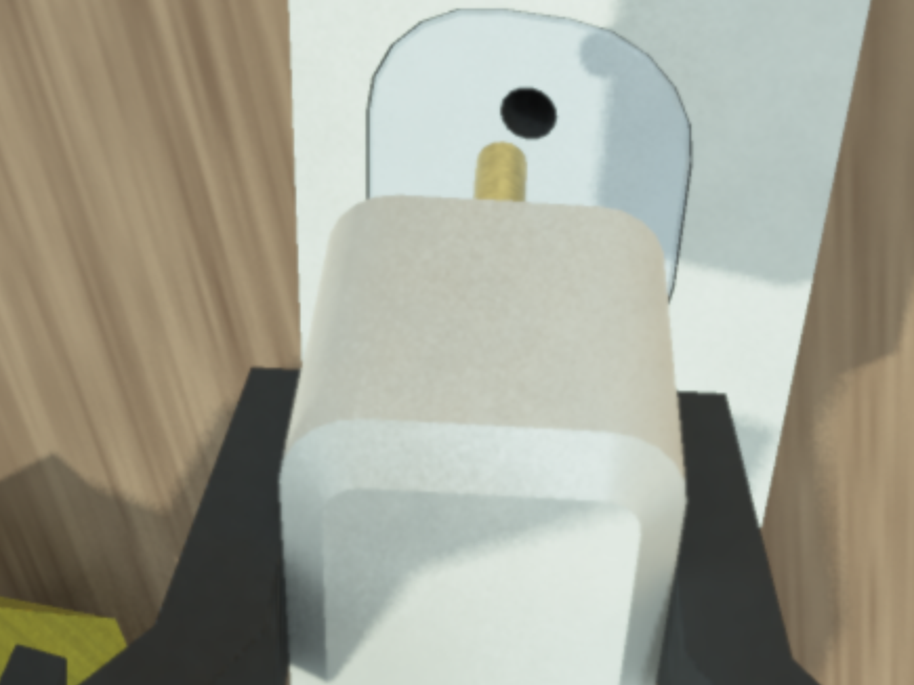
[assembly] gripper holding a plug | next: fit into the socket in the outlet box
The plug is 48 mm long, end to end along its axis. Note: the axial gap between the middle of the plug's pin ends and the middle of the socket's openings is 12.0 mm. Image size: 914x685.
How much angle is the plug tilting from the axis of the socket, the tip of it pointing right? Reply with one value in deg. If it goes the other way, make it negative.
-11

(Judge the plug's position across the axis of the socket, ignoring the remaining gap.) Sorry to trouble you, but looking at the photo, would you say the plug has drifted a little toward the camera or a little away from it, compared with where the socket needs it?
toward

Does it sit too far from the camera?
No.
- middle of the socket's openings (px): (522, 202)
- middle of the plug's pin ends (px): (496, 253)
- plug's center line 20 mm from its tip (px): (488, 394)
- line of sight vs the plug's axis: 34°
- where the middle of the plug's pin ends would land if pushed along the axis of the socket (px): (523, 186)
